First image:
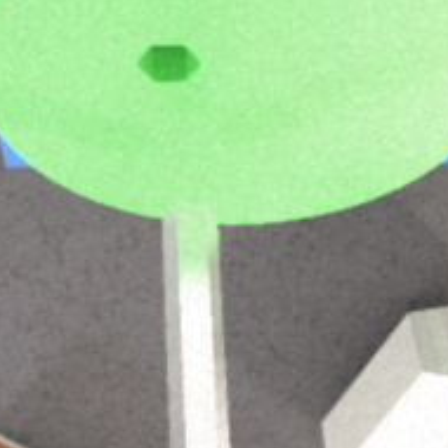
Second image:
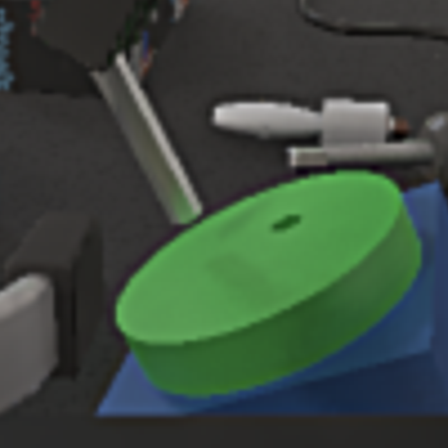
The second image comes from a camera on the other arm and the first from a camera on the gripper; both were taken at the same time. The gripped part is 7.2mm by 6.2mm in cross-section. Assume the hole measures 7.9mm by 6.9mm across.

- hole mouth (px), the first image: x=168, y=64
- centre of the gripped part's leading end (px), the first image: x=189, y=212
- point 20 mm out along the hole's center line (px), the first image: x=168, y=210
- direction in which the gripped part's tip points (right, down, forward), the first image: [-0.04, -0.93, 0.37]
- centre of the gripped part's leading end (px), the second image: x=188, y=217
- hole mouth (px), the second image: x=286, y=223
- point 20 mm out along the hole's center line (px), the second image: x=249, y=141
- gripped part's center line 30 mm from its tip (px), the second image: x=124, y=97
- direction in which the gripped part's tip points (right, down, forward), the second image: [0.41, 0.86, 0.30]
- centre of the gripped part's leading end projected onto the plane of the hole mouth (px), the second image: x=205, y=252
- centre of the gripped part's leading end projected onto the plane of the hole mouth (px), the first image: x=189, y=155

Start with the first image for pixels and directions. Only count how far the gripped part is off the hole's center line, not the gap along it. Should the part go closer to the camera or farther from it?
Closer

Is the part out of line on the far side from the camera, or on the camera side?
On the far side from the camera, 19.2 mm.

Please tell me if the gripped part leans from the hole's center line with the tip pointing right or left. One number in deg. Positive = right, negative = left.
-2

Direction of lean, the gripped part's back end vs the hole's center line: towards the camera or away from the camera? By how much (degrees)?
away, 1°
